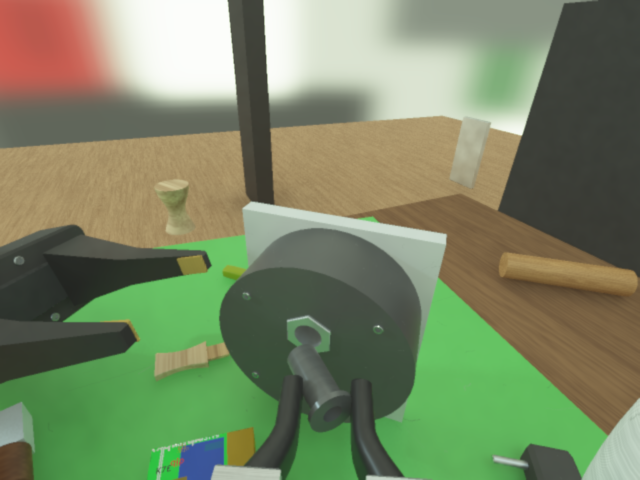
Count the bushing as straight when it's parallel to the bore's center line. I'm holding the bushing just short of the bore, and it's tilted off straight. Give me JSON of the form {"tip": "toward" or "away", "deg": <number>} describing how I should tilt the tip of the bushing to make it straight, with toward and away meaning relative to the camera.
{"tip": "toward", "deg": 20}
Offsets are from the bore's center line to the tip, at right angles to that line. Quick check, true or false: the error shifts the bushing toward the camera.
True
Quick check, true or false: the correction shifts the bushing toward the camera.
False
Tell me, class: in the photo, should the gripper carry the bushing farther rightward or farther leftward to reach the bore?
It should carry it farther leftward.
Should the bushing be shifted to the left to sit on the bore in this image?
Yes
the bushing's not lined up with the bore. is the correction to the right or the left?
to the left
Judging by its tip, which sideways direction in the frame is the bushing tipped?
Left
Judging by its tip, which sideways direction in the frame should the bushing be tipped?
Right
